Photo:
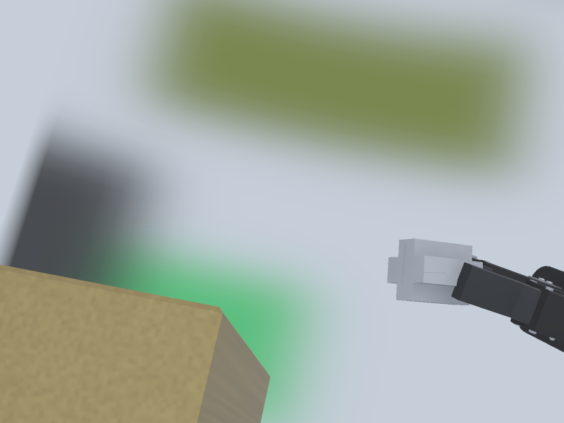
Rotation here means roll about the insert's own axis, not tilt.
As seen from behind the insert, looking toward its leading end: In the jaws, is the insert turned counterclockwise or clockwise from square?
clockwise
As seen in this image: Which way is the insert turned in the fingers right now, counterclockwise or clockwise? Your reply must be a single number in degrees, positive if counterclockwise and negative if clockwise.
+16
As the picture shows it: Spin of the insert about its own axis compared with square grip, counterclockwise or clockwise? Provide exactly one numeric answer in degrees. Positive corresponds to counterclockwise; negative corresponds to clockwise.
+16
